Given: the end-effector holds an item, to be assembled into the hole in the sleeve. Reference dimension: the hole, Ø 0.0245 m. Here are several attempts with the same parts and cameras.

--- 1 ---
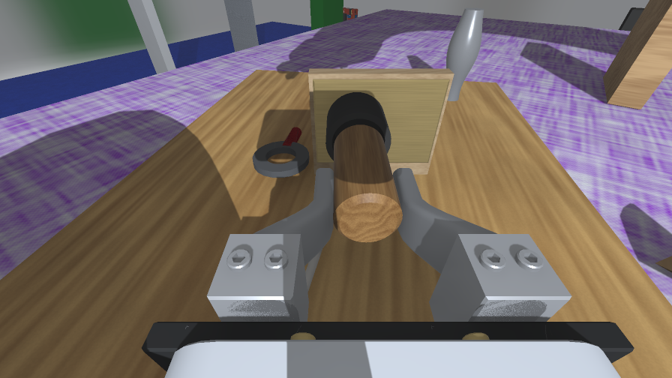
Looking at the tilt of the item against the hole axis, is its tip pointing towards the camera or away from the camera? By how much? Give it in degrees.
0.0°
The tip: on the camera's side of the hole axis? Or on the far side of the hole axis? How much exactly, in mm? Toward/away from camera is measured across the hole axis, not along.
0 mm
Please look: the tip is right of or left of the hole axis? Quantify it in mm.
0 mm
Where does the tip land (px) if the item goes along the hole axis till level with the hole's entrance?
(358, 143)

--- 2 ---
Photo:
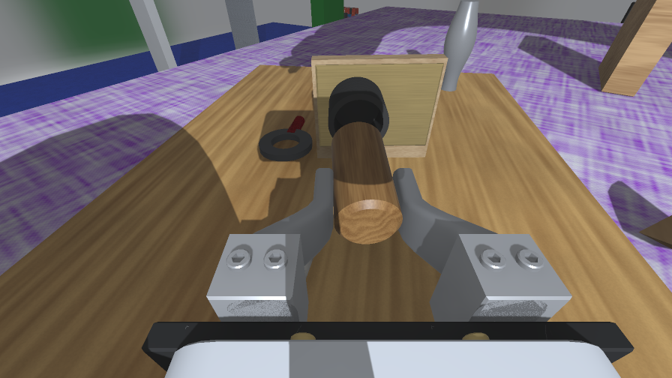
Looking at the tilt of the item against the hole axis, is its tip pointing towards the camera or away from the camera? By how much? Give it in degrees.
4.9° towards
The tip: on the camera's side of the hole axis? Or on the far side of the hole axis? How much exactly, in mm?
0 mm
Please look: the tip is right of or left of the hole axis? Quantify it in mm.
2 mm left
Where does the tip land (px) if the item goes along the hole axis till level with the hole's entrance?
(354, 125)

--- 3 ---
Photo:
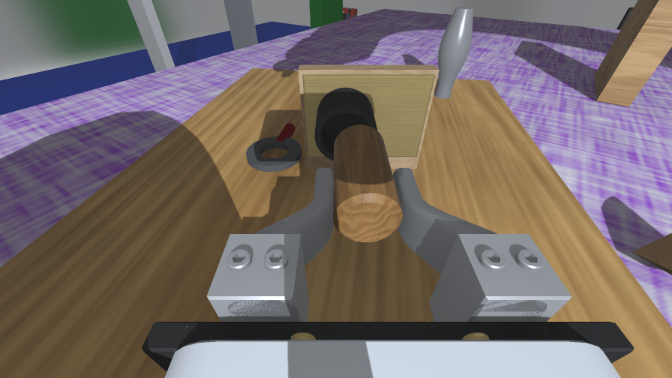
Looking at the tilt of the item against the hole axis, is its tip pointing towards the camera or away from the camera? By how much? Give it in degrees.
0.0°
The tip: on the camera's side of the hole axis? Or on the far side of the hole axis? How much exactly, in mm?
1 mm to the far side
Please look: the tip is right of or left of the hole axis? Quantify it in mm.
5 mm right
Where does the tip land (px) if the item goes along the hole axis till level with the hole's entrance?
(357, 136)

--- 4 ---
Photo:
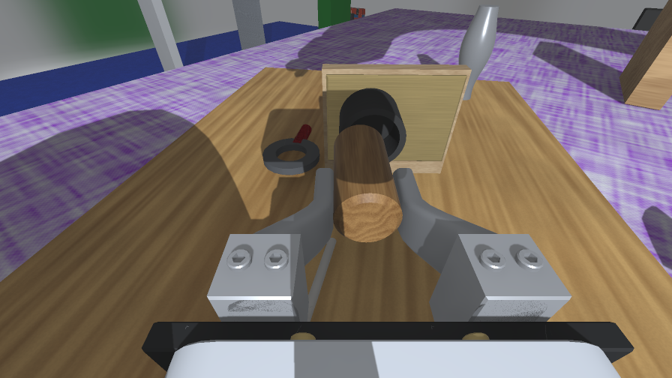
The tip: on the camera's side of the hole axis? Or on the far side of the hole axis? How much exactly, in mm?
2 mm to the far side
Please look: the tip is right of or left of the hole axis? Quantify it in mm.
6 mm left
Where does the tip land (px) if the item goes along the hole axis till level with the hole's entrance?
(358, 145)

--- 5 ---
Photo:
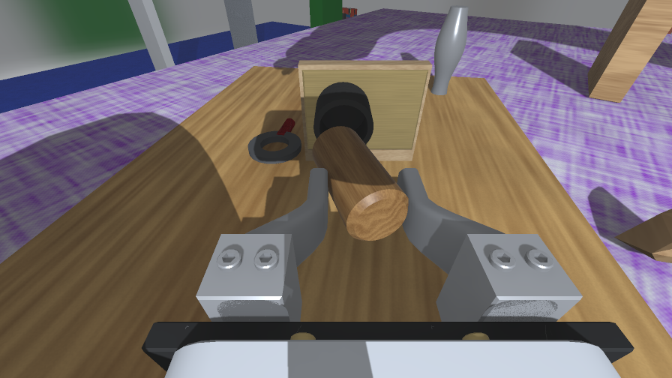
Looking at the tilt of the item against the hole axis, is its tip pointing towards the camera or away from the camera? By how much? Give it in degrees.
0.2° away
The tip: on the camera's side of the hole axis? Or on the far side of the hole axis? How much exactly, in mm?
0 mm
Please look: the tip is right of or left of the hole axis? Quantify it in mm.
4 mm left
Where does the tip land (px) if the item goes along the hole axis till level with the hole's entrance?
(335, 128)
